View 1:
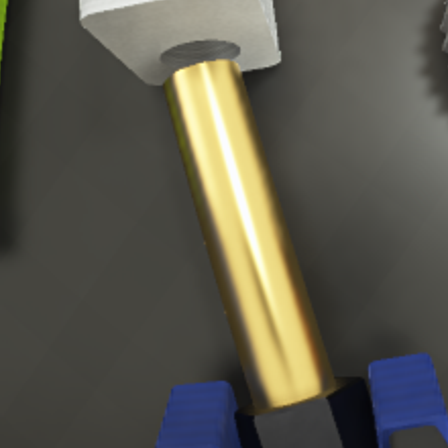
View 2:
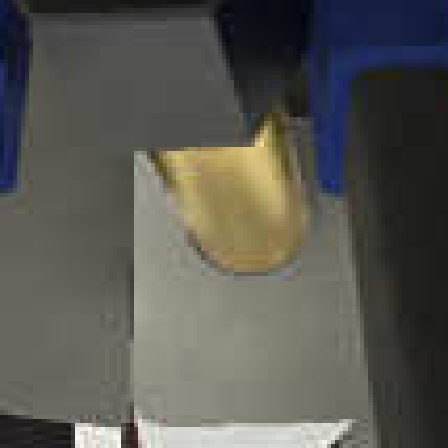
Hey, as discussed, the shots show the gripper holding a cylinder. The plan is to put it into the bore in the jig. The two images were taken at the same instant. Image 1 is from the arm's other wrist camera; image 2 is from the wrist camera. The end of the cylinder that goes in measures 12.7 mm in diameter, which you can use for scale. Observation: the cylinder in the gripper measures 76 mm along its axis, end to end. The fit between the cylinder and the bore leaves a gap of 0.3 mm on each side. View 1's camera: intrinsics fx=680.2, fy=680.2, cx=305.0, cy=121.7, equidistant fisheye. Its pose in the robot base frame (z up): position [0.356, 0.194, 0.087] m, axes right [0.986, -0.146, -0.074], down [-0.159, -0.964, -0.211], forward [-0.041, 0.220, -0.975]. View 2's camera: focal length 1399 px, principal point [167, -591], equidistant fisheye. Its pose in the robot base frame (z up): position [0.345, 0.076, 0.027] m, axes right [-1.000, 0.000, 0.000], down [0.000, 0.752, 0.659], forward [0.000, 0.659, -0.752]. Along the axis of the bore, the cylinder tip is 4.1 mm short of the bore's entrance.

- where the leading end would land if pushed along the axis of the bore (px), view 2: [247, 227]
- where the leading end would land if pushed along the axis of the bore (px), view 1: [198, 53]
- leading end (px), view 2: [249, 217]
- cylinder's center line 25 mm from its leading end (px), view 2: [221, 147]
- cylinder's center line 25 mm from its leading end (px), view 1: [244, 228]
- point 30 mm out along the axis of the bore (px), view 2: [263, 132]
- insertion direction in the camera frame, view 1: [-0.15, -0.96, 0.22]
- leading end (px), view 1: [201, 77]
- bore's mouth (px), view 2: [247, 218]
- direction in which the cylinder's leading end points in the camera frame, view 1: [-0.29, -0.93, 0.22]
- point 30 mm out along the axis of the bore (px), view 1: [222, 240]
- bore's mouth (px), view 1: [200, 55]

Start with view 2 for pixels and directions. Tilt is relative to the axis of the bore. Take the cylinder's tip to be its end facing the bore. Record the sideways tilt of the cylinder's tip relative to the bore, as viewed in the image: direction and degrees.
Right, 9°

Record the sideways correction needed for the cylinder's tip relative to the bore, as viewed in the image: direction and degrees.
Left, 9°
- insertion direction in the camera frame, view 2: [0.00, 0.75, 0.66]

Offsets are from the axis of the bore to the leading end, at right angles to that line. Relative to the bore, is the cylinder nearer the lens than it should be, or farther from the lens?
Nearer

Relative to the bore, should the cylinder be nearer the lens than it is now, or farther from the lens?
Farther

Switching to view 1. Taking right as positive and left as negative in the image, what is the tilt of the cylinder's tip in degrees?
-9°

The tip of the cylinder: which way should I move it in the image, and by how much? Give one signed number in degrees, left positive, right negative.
-9°
